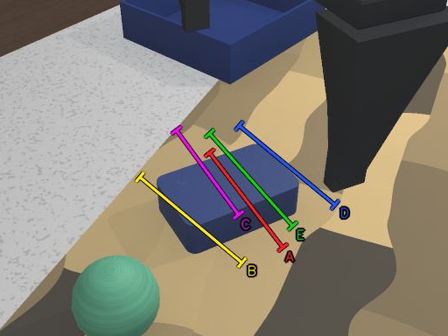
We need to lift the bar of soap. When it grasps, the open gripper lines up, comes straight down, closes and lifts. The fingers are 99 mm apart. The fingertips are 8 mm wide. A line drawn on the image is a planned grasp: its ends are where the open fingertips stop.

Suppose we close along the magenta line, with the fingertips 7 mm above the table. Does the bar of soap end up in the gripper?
No
